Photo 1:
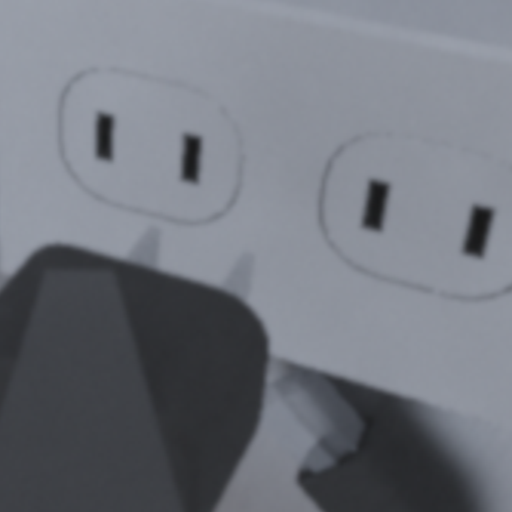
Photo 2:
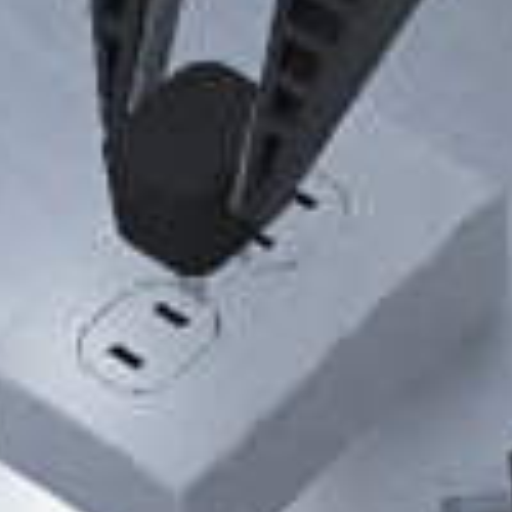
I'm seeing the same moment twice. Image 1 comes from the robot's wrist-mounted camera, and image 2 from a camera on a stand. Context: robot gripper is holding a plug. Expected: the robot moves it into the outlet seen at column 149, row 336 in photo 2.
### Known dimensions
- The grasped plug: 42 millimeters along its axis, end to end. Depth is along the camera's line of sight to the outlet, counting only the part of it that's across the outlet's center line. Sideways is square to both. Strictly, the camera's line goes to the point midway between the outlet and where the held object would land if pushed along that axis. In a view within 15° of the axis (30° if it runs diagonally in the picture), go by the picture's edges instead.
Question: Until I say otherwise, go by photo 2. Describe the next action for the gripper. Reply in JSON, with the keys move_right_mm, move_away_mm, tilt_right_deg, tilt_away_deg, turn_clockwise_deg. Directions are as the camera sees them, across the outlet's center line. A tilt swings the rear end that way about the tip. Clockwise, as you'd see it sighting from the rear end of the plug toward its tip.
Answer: {"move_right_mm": -14.0, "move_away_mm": -3.3, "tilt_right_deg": 0, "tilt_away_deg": 0, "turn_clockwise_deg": 0}

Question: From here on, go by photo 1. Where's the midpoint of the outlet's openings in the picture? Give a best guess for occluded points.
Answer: (147, 147)

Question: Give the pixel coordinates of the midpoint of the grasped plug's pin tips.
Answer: (200, 258)

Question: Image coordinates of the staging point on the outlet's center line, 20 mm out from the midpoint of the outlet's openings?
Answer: (83, 223)

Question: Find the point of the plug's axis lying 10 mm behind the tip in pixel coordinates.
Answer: (171, 301)

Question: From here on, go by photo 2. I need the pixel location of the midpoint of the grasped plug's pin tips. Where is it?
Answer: (215, 275)

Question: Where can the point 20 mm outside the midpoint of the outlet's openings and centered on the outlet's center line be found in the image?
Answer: (137, 268)

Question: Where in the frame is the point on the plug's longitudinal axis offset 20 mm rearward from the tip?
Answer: (205, 205)

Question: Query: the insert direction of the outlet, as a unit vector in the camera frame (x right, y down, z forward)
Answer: [-0.06, 0.55, 0.83]

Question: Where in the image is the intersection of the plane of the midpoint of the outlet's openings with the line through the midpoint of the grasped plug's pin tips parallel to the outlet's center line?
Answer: (220, 312)

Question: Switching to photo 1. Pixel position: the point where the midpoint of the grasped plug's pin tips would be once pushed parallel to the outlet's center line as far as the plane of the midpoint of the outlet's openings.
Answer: (231, 213)
